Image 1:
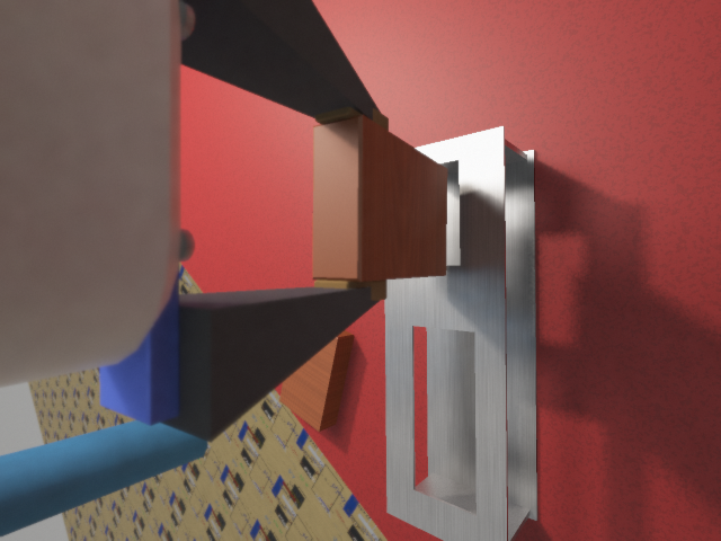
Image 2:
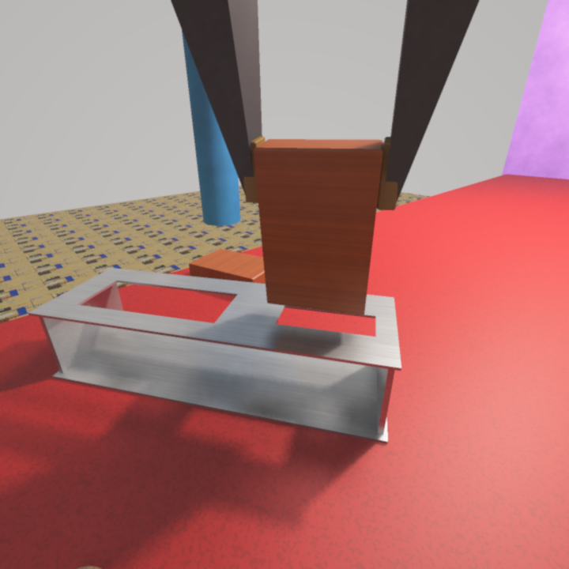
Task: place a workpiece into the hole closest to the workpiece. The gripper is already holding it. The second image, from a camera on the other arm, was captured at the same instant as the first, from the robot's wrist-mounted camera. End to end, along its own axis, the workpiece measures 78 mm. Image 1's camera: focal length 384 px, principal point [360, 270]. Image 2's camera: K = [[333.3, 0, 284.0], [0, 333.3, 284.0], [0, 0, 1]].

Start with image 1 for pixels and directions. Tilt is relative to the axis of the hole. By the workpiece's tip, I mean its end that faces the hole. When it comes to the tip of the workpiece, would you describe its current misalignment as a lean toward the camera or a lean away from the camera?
Away
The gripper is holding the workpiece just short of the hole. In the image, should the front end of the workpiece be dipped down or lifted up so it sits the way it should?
up
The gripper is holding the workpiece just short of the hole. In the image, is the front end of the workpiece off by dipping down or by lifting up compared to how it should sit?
down
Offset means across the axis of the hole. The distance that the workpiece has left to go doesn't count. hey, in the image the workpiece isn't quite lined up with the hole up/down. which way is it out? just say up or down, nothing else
down
